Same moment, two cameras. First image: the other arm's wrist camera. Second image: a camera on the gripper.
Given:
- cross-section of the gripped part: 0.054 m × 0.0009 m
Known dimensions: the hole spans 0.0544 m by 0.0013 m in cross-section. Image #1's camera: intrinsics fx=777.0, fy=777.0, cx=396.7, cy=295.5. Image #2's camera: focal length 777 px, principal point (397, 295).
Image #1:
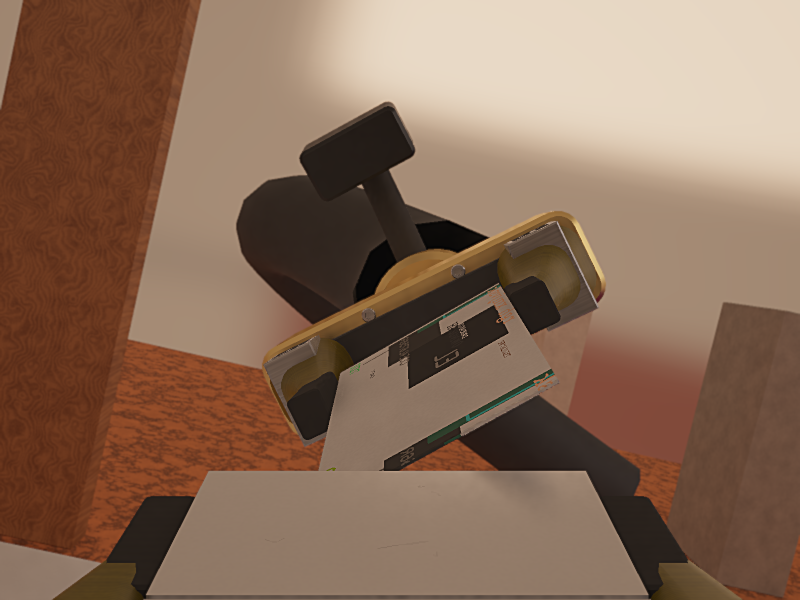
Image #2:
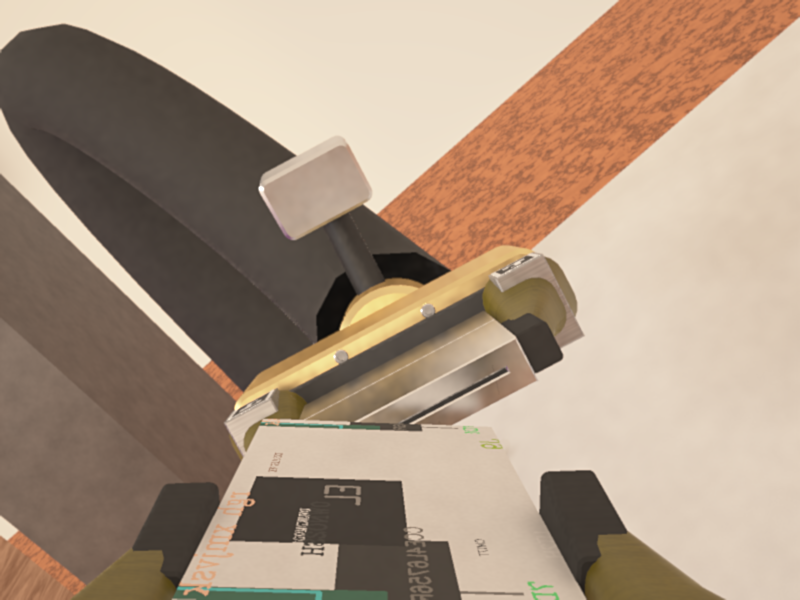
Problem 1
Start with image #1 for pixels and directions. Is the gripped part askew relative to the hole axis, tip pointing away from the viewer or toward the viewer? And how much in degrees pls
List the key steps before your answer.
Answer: Tip at (431, 450)
50 mm back along its center line: (423, 367)
If it were straight, that would be at (423, 362)
The difference has a component of 4.8 px away from the viewer
At about 3.79 px/mm, that's 4.8 / 3.79 = 1.3 mm
Its tail end leans asin(1.3 / 50) = 1° that way, so its tip points toward the viewer
=> Toward, 1°
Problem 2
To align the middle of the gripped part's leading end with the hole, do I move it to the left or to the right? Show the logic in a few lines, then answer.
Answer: Tip at (431, 450), hole at (397, 502)
Gap along the axis ≈ 9.7 mm
Pushed straight in, it lands at (433, 475)
Its miss has a component of 38.0 px to the right
Scale that way ≈ 5.68 px/mm
Offset = 38.0 / 5.68 = 6.7 mm
=> Left
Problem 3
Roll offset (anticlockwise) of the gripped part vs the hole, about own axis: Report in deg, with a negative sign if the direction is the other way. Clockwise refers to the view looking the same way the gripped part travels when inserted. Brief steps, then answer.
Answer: Across its tip, its midline runs from (315, 514) to (552, 384)
Matched to the hole, that would run from (294, 450) to (568, 451)
So it's rolled about 31° clockwise
=> -31
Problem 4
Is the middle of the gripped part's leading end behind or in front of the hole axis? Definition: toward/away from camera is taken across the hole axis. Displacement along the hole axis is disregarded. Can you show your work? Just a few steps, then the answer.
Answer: Image #1: tip at (431, 450), hole at (397, 502)
Image #2: tip at (377, 424), hole at (410, 420)
Let g be the gap along the axis, d the offset away from image #1's camera, and s the offset to the right in image #1
s ≈ 6.7 mm
In image #1 it looks 9.3 mm out along the axis: 0.49 g - 0.87 d + 0.04 s = 9.3
In image #2 it looks -0.4 mm out along the axis: 0.25 g + 0.93 d + 0.27 s = -0.4
Solving: g = 9.6 mm, d = -5.0 mm
=> In front
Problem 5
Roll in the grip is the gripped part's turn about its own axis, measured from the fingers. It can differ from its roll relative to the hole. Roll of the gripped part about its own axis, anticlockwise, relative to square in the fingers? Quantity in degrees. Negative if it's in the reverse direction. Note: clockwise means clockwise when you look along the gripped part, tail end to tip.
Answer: -4
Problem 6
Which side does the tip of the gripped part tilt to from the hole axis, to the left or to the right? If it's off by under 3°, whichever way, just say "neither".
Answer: neither
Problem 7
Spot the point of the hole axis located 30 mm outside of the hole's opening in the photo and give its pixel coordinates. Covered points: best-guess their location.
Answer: (397, 432)
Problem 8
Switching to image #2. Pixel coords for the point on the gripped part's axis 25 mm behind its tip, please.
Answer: (379, 458)
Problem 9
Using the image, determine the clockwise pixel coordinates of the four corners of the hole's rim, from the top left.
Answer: (317, 467), (502, 369), (504, 374), (319, 471)
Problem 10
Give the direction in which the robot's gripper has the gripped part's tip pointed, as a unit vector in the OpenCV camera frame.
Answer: [-0.03, -0.11, 0.99]
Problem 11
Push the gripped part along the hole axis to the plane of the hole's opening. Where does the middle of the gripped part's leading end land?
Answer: (377, 414)
